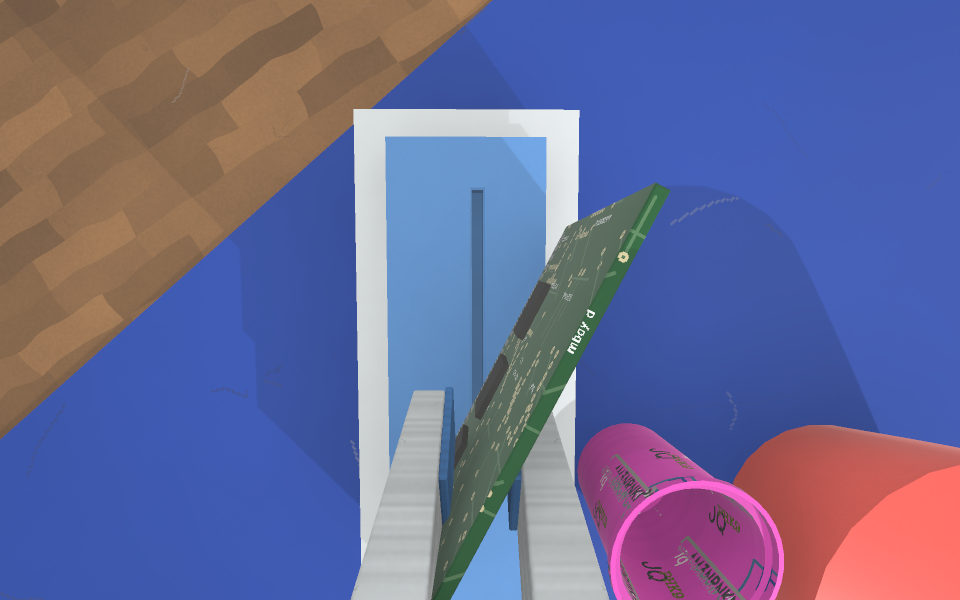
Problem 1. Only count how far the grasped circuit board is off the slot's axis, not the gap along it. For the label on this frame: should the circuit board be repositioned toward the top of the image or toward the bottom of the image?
Top
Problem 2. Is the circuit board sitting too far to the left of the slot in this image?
No
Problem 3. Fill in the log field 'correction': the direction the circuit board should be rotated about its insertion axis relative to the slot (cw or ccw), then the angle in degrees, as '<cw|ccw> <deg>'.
ccw 27.4
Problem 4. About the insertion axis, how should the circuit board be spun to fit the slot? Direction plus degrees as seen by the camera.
CCW 27.4°
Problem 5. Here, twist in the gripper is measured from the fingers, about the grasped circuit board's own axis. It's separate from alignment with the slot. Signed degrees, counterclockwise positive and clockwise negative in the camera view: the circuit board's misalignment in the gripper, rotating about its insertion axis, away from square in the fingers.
-27.4°
